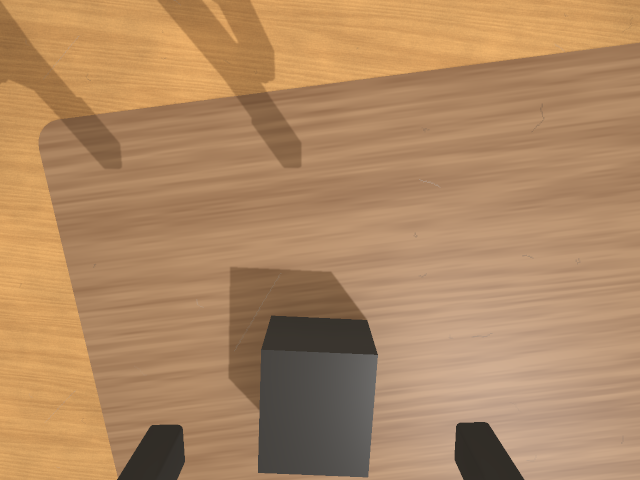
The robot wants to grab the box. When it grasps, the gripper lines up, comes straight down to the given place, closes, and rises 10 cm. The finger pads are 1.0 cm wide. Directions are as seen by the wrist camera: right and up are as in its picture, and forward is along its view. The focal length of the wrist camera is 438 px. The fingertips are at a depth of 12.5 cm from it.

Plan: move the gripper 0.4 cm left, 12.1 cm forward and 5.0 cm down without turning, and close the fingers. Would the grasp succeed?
Yes.
